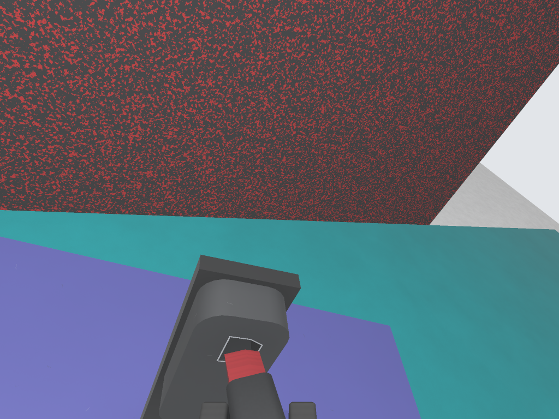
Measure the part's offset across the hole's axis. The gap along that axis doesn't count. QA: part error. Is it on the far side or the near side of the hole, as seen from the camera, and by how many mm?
Near side, 3 mm

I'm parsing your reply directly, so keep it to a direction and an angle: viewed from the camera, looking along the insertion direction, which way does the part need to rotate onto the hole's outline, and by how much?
clockwise 21.6°

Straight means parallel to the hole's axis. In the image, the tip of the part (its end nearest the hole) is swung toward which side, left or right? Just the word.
left

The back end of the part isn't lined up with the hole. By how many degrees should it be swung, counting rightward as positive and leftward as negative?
-8.9°

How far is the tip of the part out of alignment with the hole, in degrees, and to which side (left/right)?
8.9 degrees, left

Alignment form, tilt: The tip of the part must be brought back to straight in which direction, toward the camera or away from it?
The tip must be brought back 17.5° toward the camera.

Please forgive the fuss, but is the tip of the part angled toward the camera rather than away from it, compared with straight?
No

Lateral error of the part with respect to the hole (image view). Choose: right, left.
Right

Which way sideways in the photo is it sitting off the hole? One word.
right
